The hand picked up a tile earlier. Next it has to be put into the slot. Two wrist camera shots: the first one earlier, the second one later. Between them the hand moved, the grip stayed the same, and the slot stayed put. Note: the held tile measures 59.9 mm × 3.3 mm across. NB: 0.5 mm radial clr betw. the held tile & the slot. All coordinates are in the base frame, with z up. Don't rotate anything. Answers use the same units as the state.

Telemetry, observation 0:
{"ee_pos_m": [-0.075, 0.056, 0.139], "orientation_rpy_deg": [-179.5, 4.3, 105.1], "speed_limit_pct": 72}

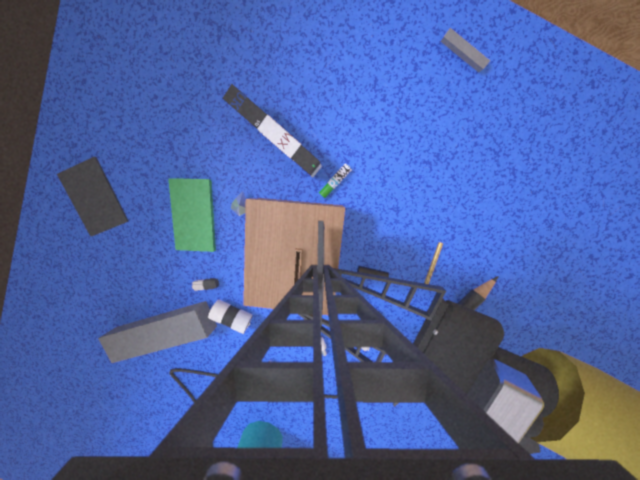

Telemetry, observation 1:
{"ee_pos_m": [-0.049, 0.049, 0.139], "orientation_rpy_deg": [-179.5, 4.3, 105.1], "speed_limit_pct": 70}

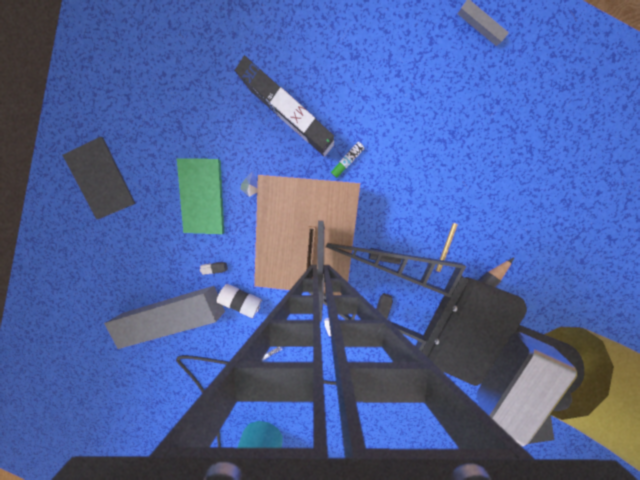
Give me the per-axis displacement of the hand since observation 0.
[0.026, -0.007, 0.000]
